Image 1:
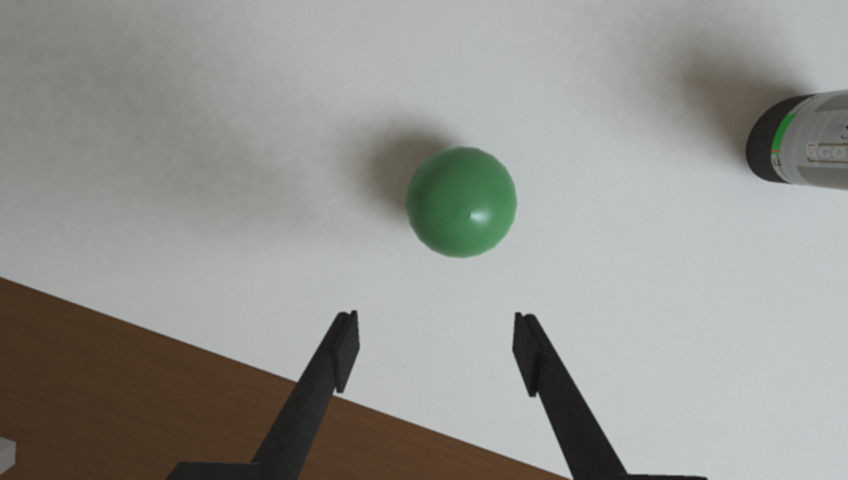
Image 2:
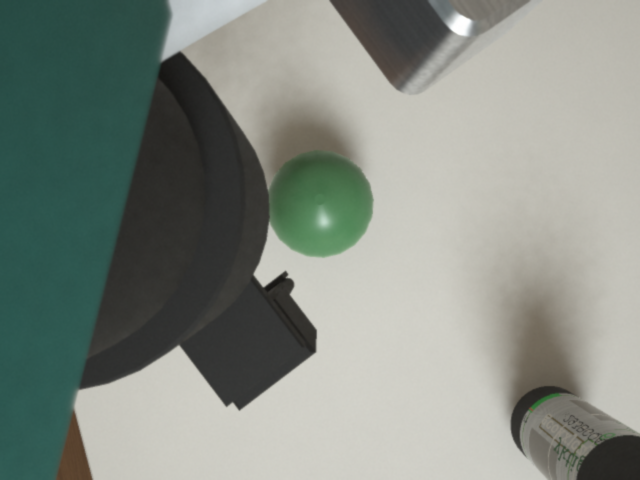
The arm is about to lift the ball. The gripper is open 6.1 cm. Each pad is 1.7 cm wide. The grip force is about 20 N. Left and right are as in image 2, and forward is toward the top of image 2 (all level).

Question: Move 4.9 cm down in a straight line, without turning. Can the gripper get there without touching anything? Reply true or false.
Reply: true
